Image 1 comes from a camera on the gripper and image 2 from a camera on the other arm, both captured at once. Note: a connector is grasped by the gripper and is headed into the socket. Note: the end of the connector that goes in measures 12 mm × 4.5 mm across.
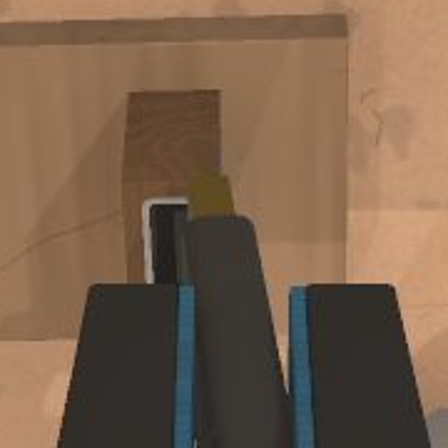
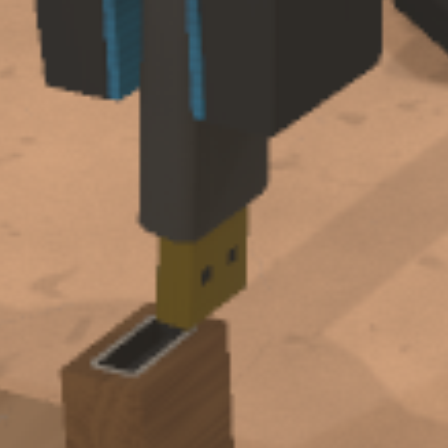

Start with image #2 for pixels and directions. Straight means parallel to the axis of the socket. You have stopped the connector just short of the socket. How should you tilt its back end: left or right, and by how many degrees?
Left, 4°

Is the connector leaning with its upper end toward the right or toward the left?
Its upper end is leaning toward the right.

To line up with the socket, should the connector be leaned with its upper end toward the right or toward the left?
Its upper end should be leaned toward the left.

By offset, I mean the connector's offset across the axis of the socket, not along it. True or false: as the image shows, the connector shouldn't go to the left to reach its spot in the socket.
False

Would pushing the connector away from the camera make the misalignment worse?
Yes

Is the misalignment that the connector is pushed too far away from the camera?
Yes

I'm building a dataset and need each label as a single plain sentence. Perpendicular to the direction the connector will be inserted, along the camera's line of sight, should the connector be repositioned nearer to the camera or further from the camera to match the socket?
It should be repositioned nearer to the camera.

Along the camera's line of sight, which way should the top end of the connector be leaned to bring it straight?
Away from the camera

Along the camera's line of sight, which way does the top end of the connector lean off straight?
Toward the camera
